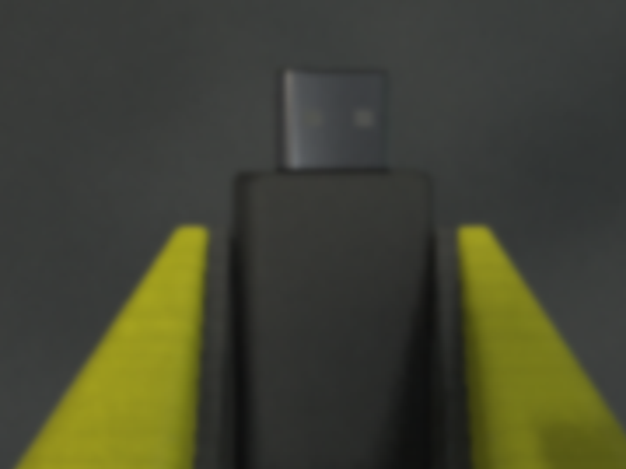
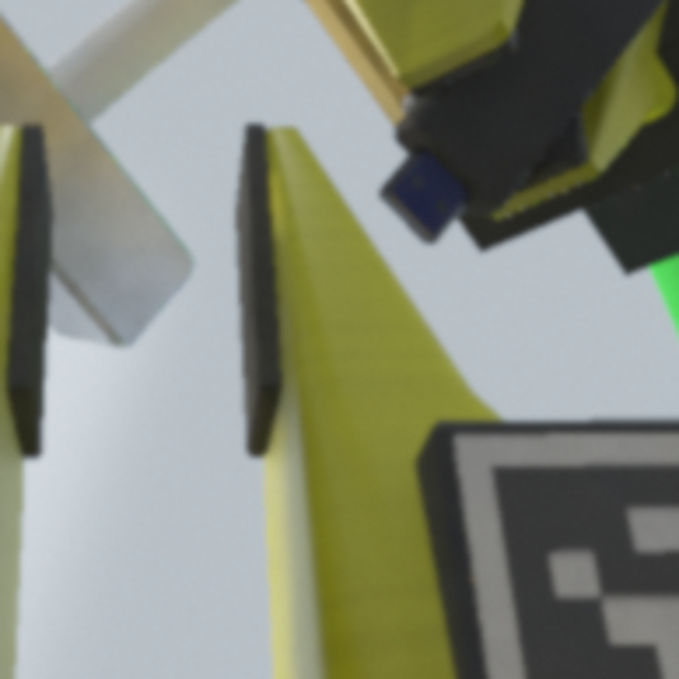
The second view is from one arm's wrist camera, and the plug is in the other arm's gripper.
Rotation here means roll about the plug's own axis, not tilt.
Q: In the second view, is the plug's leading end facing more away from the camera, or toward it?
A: Toward
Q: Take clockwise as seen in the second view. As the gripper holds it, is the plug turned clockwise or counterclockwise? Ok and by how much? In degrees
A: Counterclockwise, 17°
